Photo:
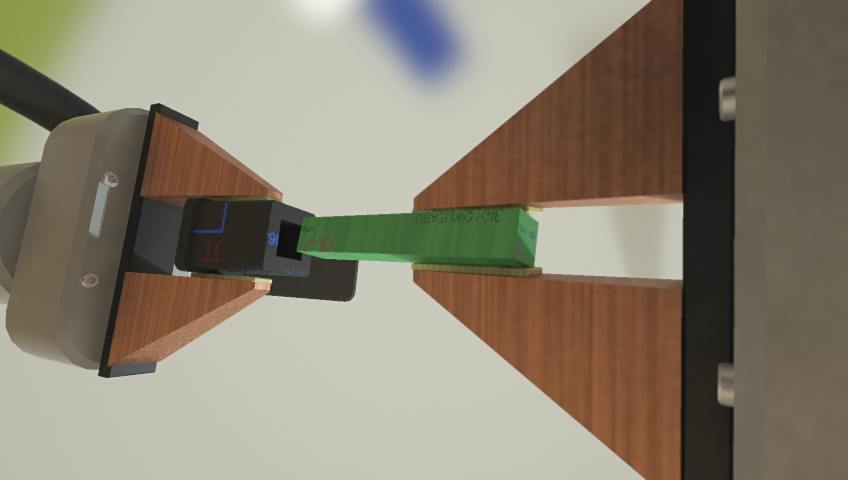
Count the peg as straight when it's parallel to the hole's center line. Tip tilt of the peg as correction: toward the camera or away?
As correction, the tip should be tilted 12.5° toward the camera.
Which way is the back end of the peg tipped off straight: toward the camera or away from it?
The back end is tipped toward the camera.
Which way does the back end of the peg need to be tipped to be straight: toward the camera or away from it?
The back end needs to be tipped away from the camera.
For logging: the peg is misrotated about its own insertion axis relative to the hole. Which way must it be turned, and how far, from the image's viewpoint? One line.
counterclockwise 4.6 degrees
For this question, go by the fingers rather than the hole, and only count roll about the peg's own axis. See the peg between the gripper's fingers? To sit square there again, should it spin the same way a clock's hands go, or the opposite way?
It should spin the opposite way to a clock's hands, by 14.4°.
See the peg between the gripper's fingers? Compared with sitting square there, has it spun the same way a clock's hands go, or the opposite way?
It has spun the same way as a clock's hands, by 14.4°.
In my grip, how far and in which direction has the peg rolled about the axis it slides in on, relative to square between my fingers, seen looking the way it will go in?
14.4° clockwise
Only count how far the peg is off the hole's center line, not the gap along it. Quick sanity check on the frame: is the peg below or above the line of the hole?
Above
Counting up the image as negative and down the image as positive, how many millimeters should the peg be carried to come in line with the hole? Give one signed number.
+1 mm
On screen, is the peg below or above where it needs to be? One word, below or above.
above
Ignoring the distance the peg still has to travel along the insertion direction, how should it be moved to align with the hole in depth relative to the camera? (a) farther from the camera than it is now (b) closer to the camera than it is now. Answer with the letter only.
a
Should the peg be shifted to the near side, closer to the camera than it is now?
No
